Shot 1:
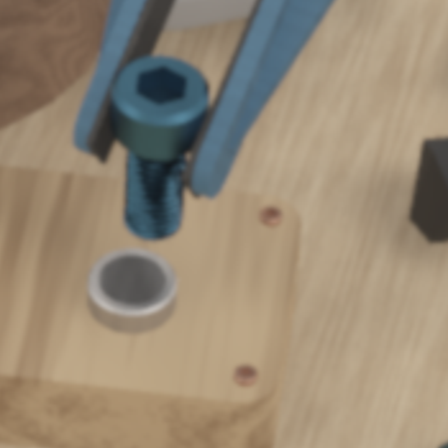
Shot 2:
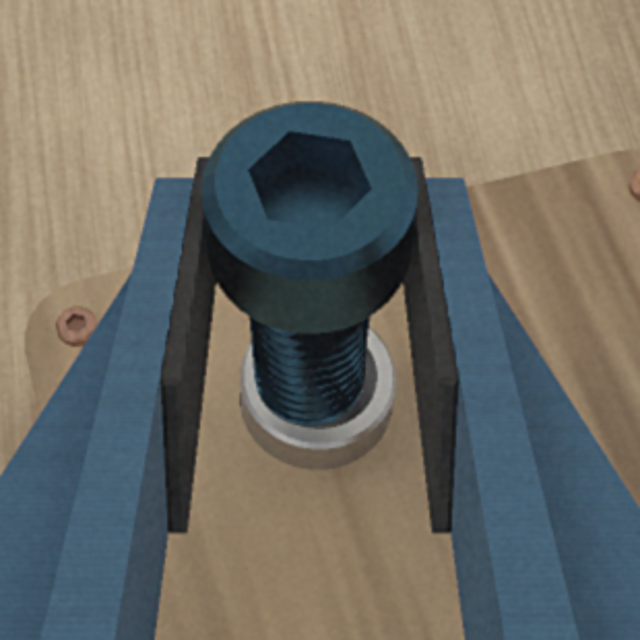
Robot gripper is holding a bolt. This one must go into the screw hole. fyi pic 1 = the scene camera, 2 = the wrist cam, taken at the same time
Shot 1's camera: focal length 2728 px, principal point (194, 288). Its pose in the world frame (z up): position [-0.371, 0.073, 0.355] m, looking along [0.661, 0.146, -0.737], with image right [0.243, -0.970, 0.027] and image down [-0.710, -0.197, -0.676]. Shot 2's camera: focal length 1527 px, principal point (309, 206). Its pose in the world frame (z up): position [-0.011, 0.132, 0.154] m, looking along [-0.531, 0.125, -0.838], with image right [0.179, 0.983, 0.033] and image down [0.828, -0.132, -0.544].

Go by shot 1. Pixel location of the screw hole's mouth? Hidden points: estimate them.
(132, 279)
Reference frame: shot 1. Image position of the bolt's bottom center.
(152, 220)
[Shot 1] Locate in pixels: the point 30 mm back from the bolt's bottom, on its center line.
(161, 90)
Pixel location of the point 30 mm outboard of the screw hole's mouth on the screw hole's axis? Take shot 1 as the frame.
(134, 150)
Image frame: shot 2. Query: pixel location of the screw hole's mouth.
(318, 374)
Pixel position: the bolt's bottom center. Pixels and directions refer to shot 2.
(309, 378)
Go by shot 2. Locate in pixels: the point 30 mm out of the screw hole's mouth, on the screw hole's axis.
(333, 202)
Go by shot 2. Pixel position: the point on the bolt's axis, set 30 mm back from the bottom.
(309, 187)
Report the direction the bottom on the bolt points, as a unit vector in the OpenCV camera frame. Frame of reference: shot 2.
[0.00, 0.55, 0.84]
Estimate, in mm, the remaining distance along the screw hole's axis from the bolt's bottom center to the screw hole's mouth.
9.7 mm
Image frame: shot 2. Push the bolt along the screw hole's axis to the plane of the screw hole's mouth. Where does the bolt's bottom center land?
(306, 424)
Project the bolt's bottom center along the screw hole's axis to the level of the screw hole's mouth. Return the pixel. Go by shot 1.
(151, 261)
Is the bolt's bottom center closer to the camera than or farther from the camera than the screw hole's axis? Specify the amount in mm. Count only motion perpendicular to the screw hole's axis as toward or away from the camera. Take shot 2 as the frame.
closer, 5.3 mm
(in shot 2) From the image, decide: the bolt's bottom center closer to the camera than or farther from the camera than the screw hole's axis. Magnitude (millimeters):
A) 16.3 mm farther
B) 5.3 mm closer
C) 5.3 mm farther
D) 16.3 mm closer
B
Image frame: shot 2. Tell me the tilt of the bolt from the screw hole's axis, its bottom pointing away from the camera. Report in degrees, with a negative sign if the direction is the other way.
0
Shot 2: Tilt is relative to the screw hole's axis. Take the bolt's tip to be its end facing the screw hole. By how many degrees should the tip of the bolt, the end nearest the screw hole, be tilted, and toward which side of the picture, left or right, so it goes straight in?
2° to the left
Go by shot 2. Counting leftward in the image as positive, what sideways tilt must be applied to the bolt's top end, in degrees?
-2°
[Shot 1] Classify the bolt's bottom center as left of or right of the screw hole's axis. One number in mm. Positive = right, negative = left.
3.2
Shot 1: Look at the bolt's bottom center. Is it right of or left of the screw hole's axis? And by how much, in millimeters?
right, 3.2 mm
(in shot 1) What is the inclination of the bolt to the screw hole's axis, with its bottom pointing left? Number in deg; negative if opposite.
2
